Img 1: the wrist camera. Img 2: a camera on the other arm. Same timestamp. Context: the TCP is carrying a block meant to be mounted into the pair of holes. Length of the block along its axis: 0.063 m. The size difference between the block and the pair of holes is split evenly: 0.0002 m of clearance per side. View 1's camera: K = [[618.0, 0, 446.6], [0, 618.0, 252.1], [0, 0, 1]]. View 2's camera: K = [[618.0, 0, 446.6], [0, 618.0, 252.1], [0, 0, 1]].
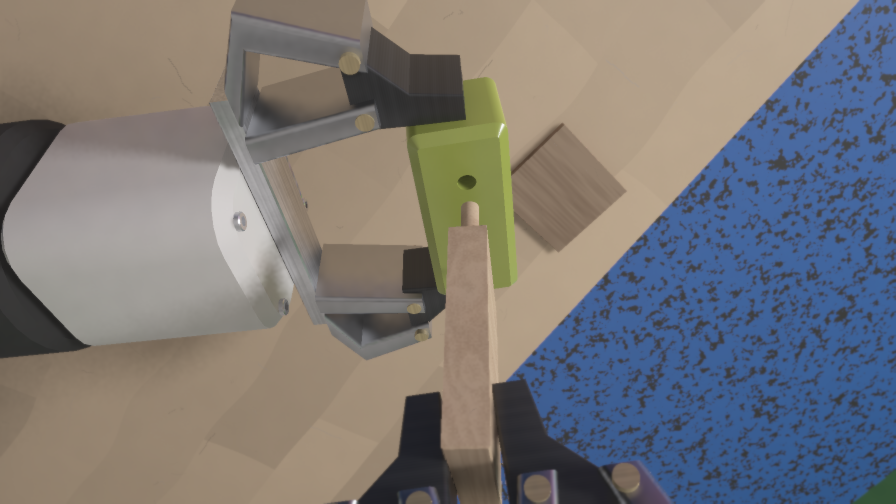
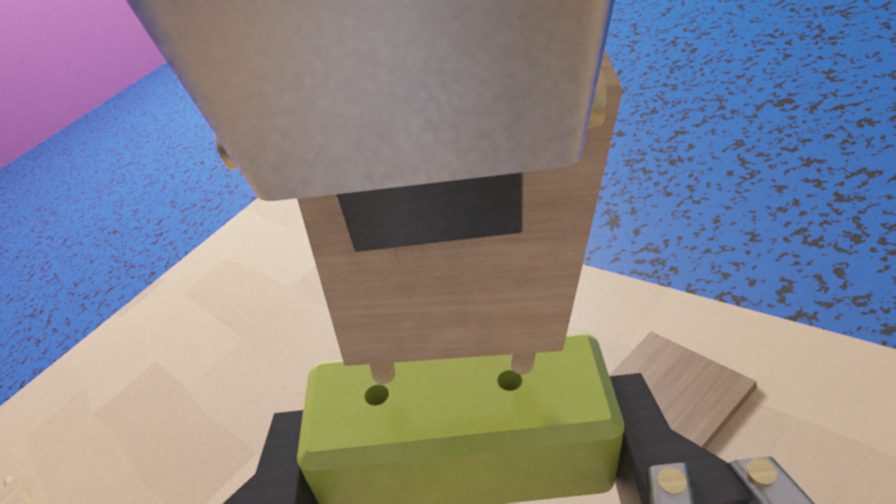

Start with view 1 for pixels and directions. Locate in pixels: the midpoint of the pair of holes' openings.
(471, 219)
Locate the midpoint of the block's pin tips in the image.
(474, 239)
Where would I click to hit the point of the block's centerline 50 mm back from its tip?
(474, 419)
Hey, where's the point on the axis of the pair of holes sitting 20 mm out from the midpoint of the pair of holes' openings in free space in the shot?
(481, 275)
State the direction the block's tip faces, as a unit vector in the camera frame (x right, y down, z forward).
[0.03, -0.78, 0.63]
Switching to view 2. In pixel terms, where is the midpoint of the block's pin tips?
(453, 370)
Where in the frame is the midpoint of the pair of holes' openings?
(443, 387)
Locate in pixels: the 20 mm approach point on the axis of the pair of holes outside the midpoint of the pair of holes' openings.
(430, 318)
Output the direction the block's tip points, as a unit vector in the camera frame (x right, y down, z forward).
[0.02, 0.65, 0.76]
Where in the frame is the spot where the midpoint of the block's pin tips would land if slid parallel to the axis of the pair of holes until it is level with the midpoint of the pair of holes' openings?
(455, 386)
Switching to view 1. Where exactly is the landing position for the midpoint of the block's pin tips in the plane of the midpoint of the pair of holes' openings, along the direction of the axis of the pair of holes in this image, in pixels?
(472, 226)
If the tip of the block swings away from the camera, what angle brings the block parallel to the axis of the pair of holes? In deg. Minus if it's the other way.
4
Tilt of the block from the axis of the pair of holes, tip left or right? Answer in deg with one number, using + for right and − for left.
7
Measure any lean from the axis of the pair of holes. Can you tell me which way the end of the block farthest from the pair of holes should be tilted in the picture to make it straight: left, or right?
Right
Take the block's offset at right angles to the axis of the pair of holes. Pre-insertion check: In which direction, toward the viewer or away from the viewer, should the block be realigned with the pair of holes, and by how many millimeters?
Toward the viewer, 2.4 mm
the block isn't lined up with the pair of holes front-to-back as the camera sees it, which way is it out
back, away from the camera
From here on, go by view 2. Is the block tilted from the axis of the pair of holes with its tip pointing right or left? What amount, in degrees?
Left, 4°
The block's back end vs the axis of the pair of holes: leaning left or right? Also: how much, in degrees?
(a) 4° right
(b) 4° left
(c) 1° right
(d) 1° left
a
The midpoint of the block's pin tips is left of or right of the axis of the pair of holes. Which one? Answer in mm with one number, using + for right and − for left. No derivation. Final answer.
2.4
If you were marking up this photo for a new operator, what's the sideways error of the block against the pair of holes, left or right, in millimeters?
Right, 2.4 mm
